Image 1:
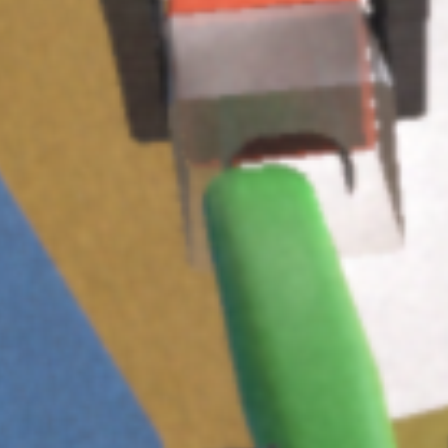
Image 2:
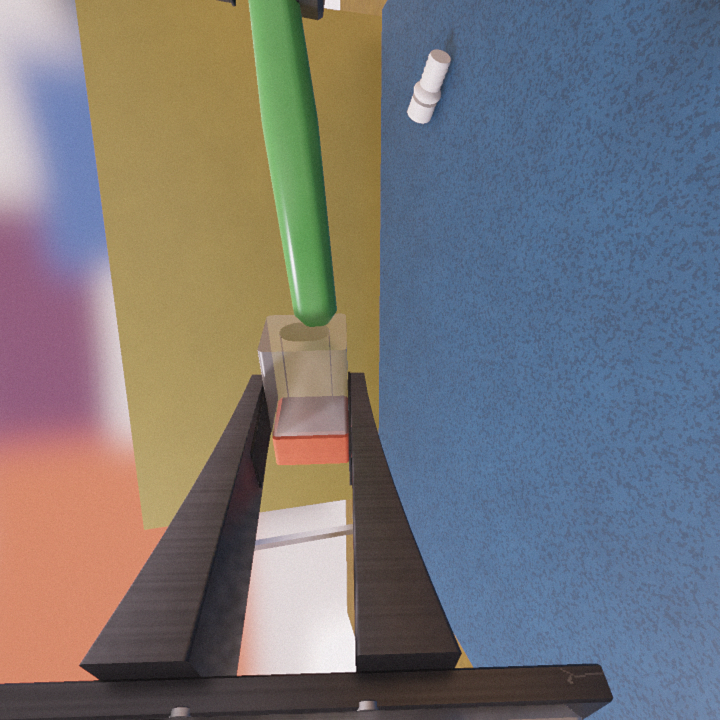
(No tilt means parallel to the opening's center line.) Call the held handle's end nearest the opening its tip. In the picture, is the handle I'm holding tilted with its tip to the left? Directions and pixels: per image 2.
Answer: No
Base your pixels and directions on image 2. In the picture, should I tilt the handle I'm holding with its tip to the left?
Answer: Yes
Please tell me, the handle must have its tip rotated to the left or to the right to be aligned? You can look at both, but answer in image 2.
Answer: To the left.
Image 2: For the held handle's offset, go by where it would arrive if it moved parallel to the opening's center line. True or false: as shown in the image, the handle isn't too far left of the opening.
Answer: True
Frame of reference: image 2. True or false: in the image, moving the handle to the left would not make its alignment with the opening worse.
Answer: True
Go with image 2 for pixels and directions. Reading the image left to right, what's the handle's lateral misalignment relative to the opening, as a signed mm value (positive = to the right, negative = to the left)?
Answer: +4.3 mm
